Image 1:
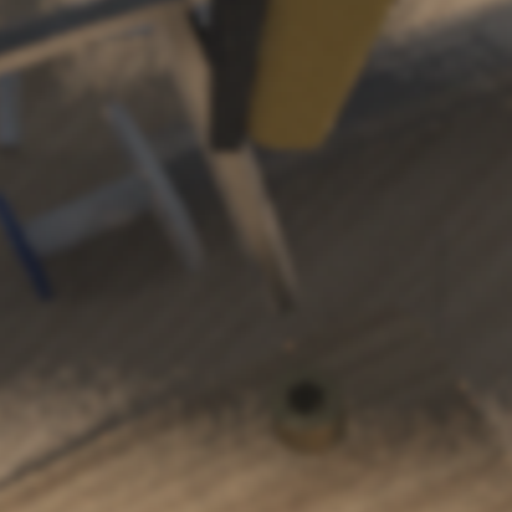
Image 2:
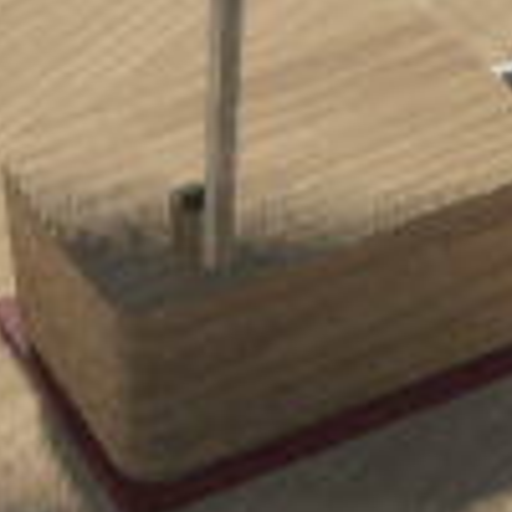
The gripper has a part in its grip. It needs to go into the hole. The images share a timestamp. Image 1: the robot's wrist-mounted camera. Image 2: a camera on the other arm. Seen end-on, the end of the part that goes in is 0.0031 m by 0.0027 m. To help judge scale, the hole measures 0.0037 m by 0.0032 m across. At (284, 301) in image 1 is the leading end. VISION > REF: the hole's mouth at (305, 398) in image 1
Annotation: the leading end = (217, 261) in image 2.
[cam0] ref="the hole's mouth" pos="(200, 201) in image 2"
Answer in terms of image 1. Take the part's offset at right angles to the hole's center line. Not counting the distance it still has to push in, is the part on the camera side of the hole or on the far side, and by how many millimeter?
On the far side, 9.7 mm.
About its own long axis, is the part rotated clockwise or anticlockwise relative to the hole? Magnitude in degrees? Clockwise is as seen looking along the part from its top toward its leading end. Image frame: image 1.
Unclear from this view: probably between 38.0° clockwise and 1.0° clockwise. I'd look again from closer, or from another side.
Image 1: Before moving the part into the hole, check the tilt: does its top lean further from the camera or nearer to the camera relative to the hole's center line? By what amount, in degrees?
1.0° nearer
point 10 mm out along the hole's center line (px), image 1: (292, 340)
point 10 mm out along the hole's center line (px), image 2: (196, 122)
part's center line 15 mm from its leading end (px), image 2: (221, 136)
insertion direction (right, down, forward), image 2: [0.08, 0.76, 0.64]
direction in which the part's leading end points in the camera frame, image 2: [0.02, 0.78, 0.62]
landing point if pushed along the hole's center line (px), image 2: (217, 263)
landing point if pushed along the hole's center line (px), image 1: (284, 302)
